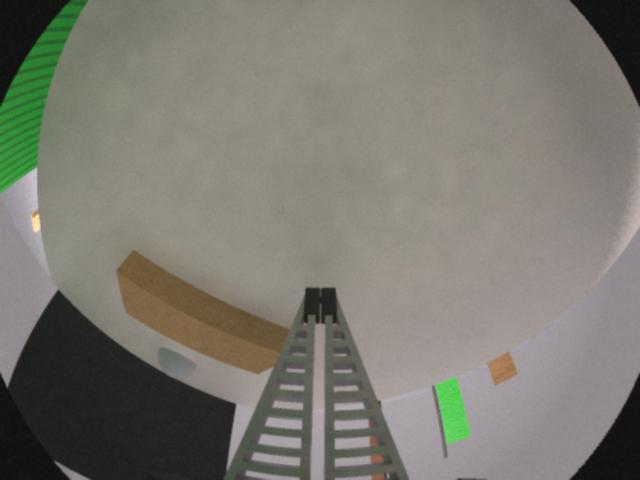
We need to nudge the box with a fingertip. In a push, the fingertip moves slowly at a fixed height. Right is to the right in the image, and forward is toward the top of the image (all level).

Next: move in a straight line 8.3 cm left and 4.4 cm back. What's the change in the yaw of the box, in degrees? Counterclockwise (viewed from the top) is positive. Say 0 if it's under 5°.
0

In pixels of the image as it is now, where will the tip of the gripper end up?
(208, 323)

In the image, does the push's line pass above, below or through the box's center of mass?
Through it
